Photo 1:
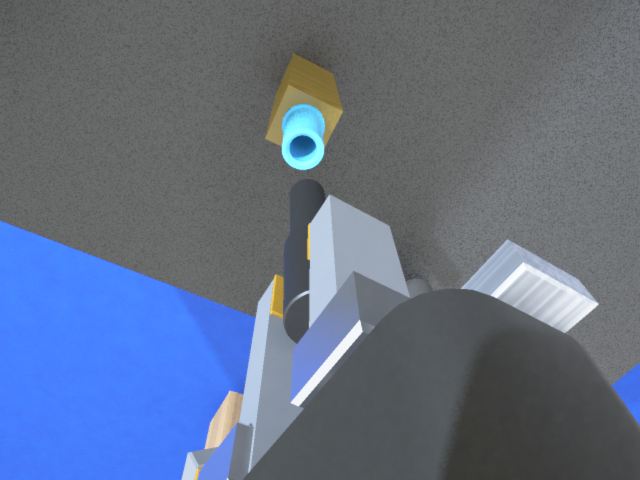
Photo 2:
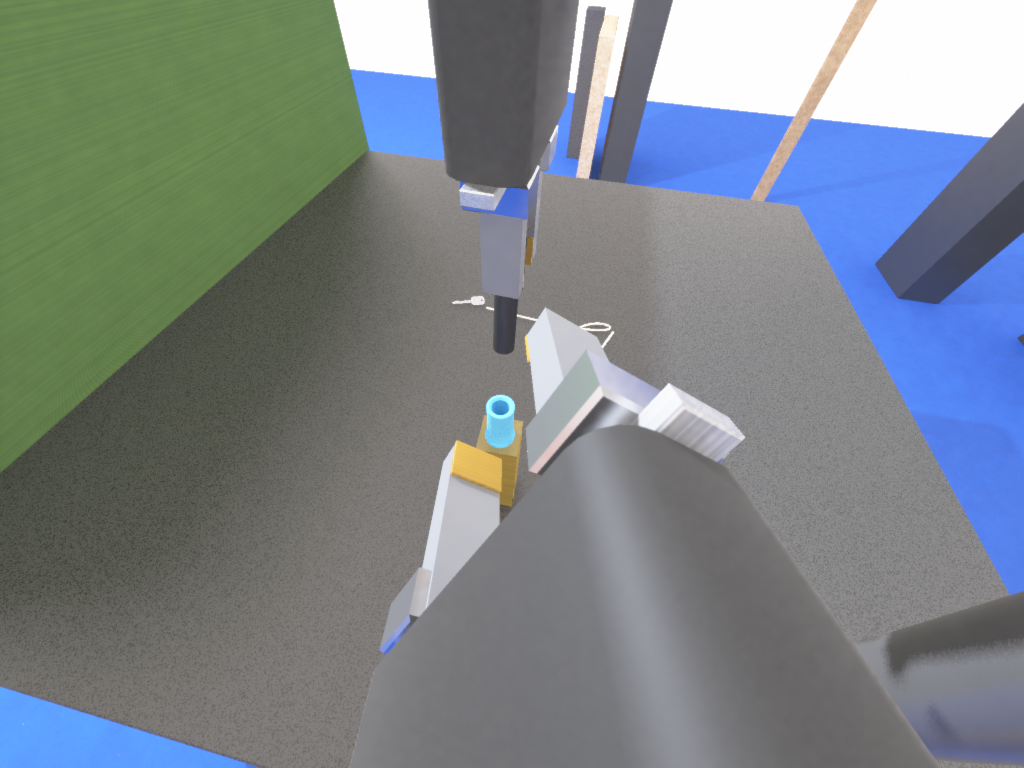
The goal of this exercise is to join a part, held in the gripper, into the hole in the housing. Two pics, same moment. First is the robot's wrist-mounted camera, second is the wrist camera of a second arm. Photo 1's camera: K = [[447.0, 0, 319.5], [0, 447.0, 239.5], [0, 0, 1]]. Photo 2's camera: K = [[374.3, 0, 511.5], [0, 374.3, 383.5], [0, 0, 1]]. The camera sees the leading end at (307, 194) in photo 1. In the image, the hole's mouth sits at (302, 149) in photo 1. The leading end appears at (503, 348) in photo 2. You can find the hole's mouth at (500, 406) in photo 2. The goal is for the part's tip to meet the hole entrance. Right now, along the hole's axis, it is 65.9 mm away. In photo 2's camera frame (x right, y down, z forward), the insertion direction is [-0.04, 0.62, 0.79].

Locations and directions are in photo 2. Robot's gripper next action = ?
Tilt the part's rear end 4.2° nearer to the camera, pivoting on its leading end. Move the part 1 mm to the left and 4 mm nearer to the camera. Then push it straight in.
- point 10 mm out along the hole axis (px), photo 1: (302, 156)
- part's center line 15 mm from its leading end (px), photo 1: (308, 208)
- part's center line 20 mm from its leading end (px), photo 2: (504, 326)
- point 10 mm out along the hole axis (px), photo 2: (500, 399)
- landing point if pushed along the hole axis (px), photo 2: (502, 402)
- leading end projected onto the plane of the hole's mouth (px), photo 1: (306, 143)
